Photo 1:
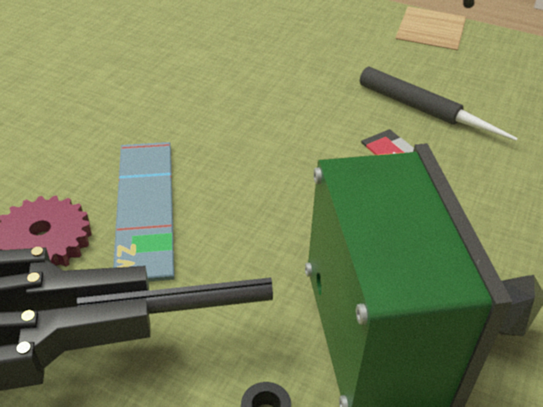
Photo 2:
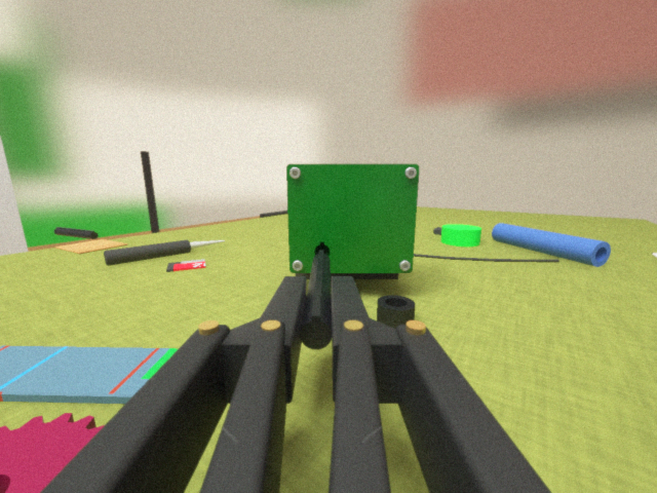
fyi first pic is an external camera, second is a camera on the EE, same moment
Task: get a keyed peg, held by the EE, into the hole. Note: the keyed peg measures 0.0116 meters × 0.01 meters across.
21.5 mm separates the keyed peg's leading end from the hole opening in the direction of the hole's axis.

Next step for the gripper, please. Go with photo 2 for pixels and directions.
It's lined up and straight, so guide it straight in.

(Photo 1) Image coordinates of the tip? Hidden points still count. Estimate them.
(271, 289)

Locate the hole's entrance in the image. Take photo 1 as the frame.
(318, 283)

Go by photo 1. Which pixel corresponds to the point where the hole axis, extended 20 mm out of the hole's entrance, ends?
(274, 288)

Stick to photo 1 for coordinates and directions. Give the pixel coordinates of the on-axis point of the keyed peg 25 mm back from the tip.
(214, 295)

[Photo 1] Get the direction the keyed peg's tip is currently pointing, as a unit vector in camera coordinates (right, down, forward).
[0.99, -0.09, 0.13]

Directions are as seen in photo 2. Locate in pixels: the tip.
(321, 261)

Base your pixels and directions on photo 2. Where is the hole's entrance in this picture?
(322, 252)

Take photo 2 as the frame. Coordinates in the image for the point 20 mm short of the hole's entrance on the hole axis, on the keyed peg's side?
(321, 260)

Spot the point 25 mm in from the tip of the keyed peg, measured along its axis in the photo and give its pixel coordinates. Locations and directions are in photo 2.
(320, 275)

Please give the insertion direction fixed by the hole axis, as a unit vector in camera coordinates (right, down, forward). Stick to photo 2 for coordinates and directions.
[0.00, -0.23, 0.97]

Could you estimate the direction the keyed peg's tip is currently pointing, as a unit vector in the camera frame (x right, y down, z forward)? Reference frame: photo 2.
[0.00, -0.23, 0.97]

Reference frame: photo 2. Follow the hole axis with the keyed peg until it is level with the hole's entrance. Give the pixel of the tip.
(322, 252)

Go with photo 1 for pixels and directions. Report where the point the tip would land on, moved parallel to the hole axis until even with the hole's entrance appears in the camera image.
(318, 283)
